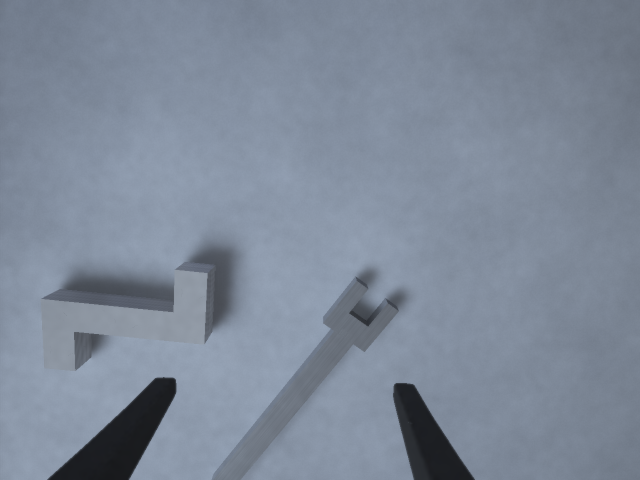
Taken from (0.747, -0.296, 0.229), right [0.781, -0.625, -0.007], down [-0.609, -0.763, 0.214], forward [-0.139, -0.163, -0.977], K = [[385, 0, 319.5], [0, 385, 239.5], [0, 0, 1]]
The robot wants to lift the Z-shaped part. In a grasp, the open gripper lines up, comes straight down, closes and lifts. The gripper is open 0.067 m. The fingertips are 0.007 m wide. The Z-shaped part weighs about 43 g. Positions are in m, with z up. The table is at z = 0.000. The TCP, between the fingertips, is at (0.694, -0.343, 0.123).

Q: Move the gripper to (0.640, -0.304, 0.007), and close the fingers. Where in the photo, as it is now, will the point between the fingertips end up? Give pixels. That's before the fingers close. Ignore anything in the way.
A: (193, 278)

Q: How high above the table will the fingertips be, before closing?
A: 0.007 m

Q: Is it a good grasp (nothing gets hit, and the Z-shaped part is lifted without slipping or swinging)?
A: Yes
